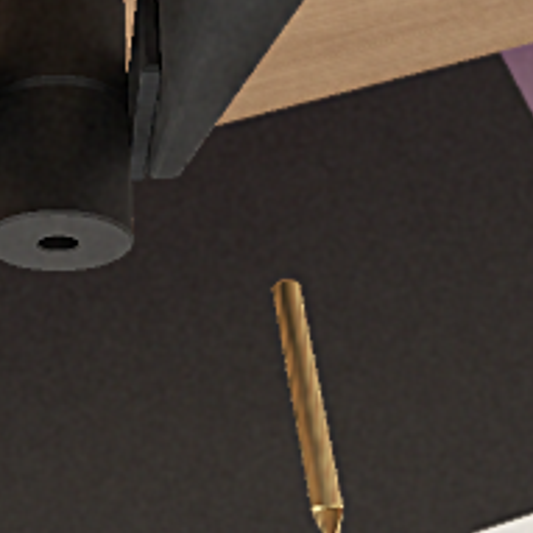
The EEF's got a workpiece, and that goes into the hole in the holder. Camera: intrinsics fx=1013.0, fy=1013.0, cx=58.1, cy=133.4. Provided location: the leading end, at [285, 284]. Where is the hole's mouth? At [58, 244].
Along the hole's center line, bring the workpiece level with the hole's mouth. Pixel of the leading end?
[285, 281]
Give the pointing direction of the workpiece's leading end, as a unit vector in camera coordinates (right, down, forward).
[-0.04, -0.83, 0.56]
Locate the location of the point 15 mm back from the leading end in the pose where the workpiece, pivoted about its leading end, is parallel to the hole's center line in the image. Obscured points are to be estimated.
[299, 411]
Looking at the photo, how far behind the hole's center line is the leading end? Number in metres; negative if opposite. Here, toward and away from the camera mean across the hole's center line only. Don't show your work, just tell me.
0.0147
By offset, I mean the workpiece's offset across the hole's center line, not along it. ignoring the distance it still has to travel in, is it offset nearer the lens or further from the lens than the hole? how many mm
further from the lens, 14.7 mm
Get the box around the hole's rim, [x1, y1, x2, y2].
[38, 237, 78, 252]
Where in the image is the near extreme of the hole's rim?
[56, 237]
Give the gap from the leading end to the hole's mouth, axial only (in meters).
0.0004
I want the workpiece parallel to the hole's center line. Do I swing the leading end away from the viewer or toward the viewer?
Toward
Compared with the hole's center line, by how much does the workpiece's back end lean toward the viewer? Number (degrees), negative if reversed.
5
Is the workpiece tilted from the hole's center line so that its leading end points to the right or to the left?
Left
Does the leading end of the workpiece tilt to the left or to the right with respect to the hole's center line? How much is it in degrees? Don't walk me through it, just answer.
3° left
